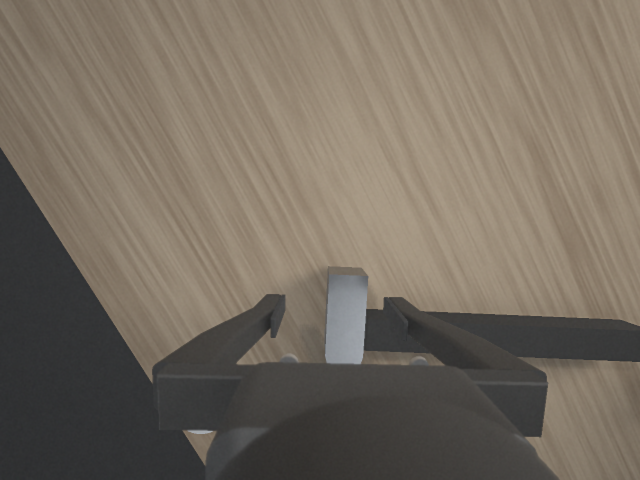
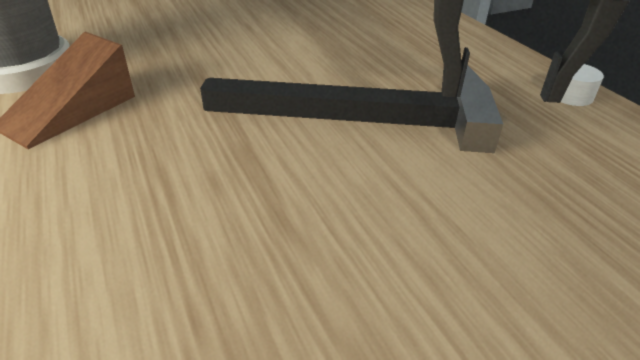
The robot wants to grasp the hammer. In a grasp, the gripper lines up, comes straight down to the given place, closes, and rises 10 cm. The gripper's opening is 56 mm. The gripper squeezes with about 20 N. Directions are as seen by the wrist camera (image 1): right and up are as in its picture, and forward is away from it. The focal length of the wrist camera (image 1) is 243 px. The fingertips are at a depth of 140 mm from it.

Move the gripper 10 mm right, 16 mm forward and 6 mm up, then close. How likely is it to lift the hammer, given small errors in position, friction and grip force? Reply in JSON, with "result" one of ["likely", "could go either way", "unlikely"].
{"result": "could go either way"}

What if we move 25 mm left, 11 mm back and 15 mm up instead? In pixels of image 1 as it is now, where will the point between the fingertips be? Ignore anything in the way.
[287, 279]

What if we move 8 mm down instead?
[334, 316]

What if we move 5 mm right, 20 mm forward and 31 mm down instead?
[340, 342]
